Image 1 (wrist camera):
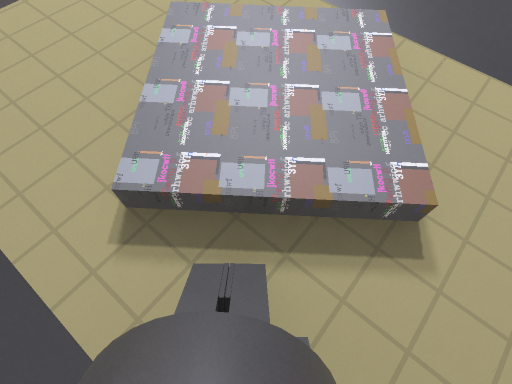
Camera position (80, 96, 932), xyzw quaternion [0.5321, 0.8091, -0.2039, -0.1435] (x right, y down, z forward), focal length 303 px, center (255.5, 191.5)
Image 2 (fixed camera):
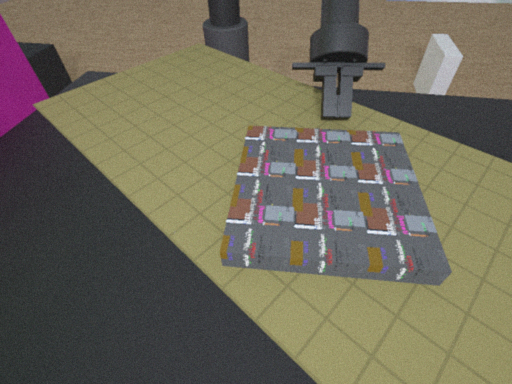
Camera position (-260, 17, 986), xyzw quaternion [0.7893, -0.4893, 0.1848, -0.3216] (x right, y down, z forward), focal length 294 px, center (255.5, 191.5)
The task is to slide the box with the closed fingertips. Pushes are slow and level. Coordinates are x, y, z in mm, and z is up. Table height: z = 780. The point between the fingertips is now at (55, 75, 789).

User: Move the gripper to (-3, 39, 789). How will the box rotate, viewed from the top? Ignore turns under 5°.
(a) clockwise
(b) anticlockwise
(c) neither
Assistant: a
